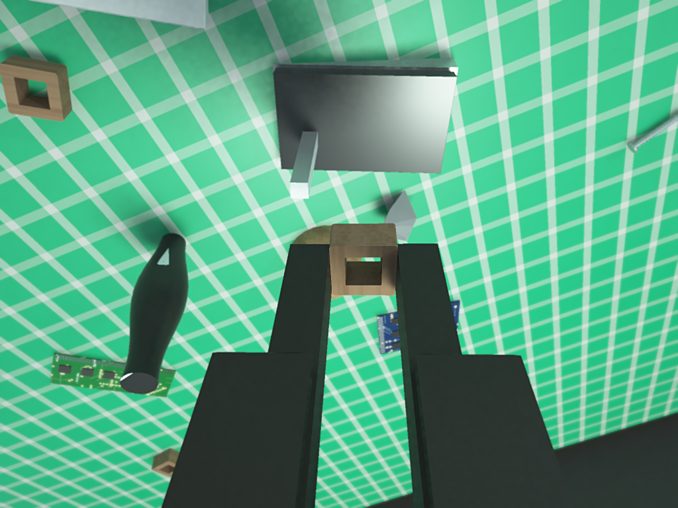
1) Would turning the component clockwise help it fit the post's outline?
Yes.
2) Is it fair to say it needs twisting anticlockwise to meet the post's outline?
No
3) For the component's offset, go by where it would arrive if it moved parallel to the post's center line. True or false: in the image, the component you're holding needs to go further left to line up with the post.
True
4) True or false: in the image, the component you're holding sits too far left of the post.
False
